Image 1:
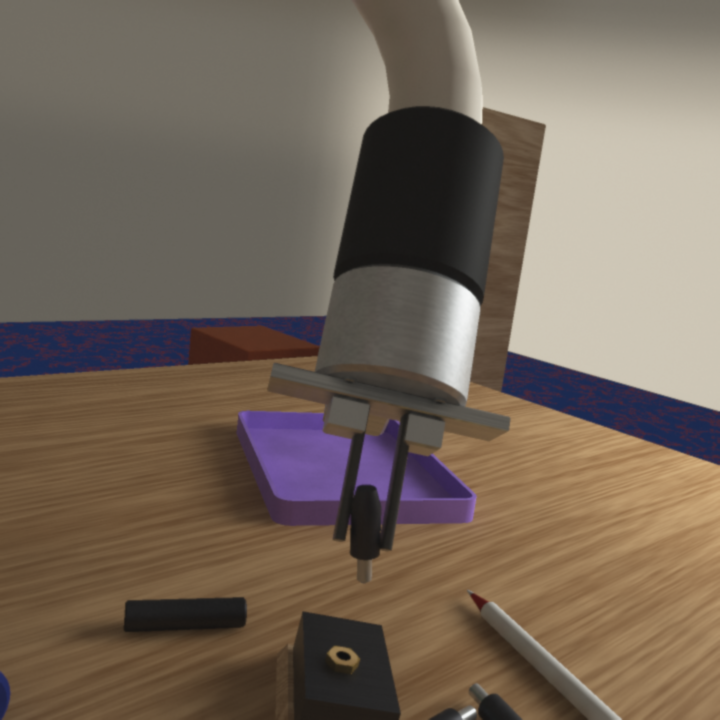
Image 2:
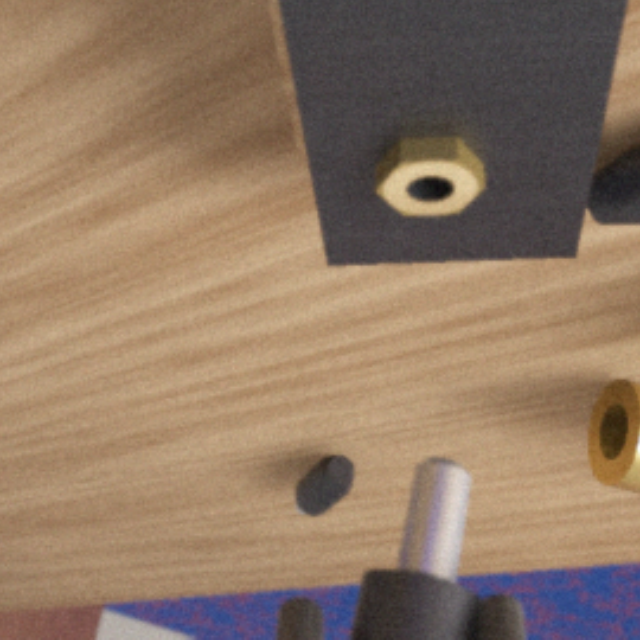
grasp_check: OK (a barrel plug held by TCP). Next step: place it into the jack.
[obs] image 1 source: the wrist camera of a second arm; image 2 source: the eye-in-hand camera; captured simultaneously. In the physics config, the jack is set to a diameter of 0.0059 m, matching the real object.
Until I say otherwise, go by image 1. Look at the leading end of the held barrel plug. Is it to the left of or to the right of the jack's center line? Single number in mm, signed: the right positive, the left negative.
-0.1
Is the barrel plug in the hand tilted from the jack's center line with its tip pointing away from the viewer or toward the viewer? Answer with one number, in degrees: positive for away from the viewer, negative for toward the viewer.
3
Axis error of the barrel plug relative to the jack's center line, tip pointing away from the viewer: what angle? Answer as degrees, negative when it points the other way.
3
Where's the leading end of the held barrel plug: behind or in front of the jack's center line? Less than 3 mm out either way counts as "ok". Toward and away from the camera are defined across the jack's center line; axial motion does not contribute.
ok
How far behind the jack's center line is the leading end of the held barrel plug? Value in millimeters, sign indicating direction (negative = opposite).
0.0
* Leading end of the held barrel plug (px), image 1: (364, 580)
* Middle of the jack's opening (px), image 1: (343, 655)
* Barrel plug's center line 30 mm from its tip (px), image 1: (366, 504)
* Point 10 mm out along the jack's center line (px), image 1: (350, 632)
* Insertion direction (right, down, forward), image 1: [-0.25, 0.95, 0.20]
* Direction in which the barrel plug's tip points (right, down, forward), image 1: [-0.02, 0.97, 0.22]
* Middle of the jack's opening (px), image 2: (430, 189)
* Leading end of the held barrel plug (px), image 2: (444, 464)
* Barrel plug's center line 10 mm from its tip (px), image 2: (425, 577)
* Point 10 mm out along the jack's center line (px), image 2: (434, 265)
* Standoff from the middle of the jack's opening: 31.4 mm
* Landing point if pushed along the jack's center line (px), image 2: (429, 188)
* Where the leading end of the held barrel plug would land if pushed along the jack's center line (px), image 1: (343, 655)
